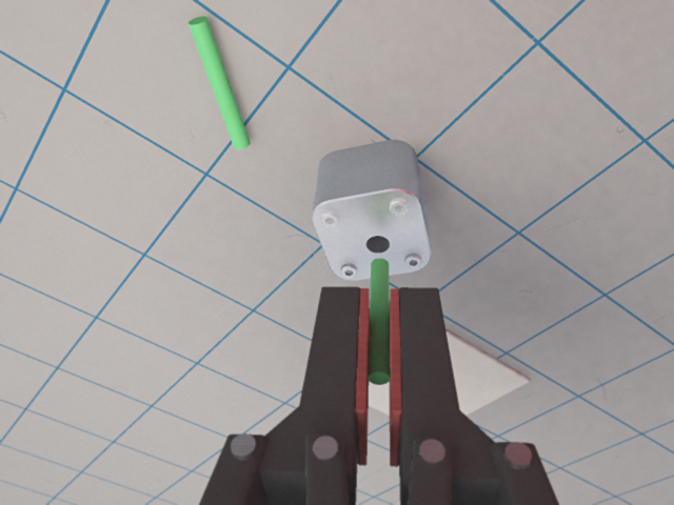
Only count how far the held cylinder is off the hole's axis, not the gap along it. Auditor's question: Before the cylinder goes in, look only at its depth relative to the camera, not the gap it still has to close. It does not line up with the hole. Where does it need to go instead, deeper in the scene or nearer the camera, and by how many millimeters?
Deeper in the scene, 1 mm
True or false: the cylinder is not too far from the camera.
True
